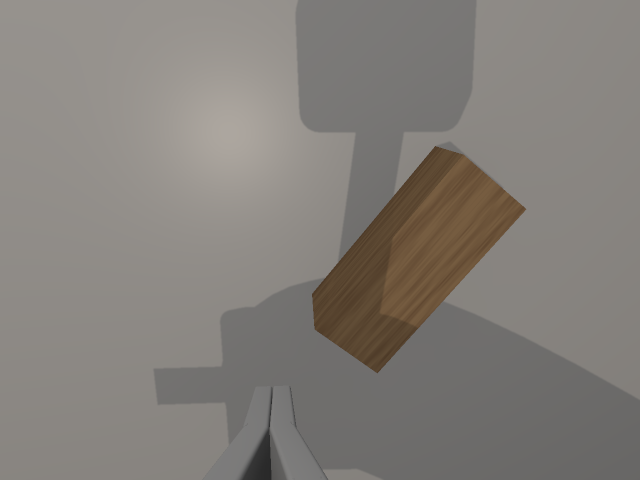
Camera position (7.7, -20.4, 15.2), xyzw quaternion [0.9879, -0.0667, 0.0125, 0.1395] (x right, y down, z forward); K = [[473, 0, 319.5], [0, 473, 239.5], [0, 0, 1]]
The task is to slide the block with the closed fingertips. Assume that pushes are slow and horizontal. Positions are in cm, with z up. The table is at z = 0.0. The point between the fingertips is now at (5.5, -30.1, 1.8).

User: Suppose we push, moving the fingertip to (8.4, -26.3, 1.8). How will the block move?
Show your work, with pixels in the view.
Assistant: The push goes from (274, 418) to (348, 300).
In the view, it goes mostly up.
The center of mass is at (407, 256). Projected to the push's height, it's at (410, 261).
The push's line passes left of the center of mass.
Pushing up, left of the center of mass, turns it clockwise.
Answer: It slides, and turns clockwise by about 15° (seen from above).
